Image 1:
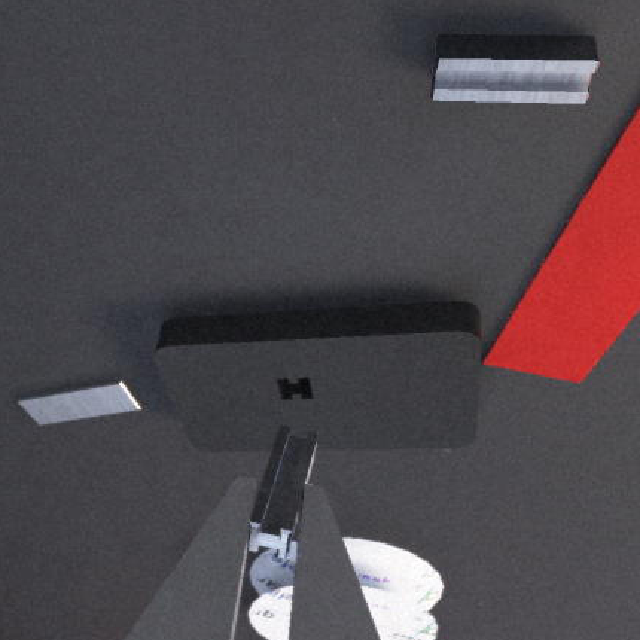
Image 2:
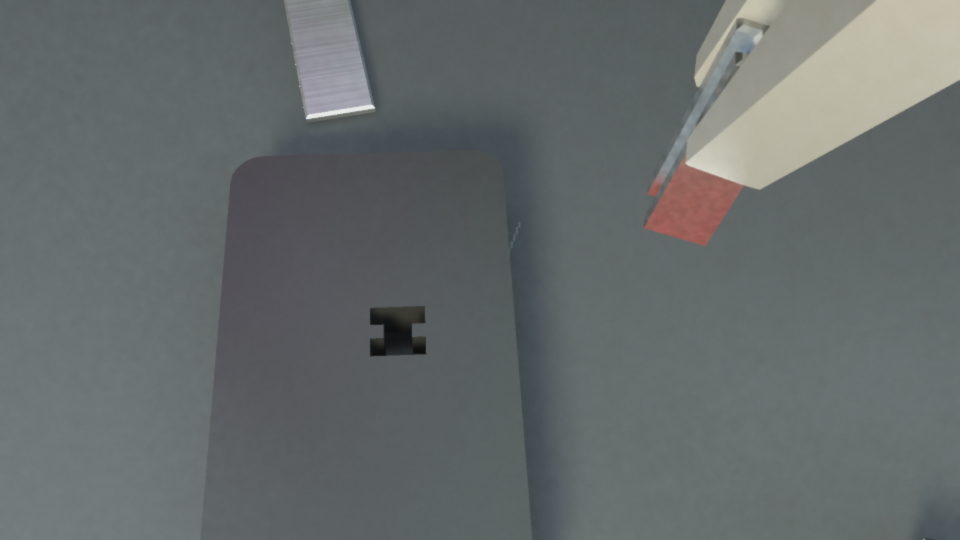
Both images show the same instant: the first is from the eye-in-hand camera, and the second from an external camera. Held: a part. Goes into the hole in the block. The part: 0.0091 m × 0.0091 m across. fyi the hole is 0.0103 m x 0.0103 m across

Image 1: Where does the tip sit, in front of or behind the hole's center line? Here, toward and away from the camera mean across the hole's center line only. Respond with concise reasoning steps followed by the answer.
Image 1: tip at (297, 441), hole at (294, 388)
Image 2: tip at (674, 216), hole at (397, 330)
Let g be the gap along the axis, d the offset away from image 1's camera, and s the offset to the right in image 1
s ≈ 2.4 mm
In image 1 it looks 12.3 mm out along the axis: 0.77 g + 0.64 d = 12.3
In image 2 it looks 40.8 mm across the axis (right is positive): -0.96 d - 0.28 s = 40.8
Solving: g = 51.9 mm, d = -43.2 mm
Answer: In front

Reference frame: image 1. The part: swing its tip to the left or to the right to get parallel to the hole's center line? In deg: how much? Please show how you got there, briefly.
Tip at (297, 441)
30 mm back along its center line: (270, 534)
If it were straight, that would be at (284, 552)
The difference has a component of 16.3 px to the left
At about 4.65 px/mm, that's 16.3 / 4.65 = 3.5 mm
Its rear end leans asin(3.5 / 30) = 7° that way, so its tip points to the right
Answer: Left, 7°

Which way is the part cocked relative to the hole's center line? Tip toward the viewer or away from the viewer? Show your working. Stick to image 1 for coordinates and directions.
If it were straight, the part would be seen about 54° from end-on
It's seen about 43° from end-on
Its rear end leans 54 - 43 = 11° toward the viewer, so its tip points away from the viewer
Answer: Away

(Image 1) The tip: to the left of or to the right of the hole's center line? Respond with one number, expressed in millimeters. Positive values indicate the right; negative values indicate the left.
+2.4

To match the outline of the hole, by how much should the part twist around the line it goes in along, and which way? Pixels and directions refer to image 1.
Anticlockwise, 13°.

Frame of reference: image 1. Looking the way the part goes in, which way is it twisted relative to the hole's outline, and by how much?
Clockwise, 13°

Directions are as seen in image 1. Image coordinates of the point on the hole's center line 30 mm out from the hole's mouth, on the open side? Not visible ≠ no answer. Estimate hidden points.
(285, 466)

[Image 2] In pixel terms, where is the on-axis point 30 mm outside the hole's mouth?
(389, 241)

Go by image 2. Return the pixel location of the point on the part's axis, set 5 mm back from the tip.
(687, 193)

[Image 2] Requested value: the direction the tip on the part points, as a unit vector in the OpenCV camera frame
[-0.23, 0.59, 0.78]

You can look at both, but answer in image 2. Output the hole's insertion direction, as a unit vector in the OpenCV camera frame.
[-0.02, 0.53, 0.84]

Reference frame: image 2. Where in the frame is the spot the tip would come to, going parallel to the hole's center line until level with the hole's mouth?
(627, 379)

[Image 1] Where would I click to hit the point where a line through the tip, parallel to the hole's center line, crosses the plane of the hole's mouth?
(315, 287)

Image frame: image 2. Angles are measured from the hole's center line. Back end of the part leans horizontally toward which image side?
Right

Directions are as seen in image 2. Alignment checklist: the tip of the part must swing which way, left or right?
right
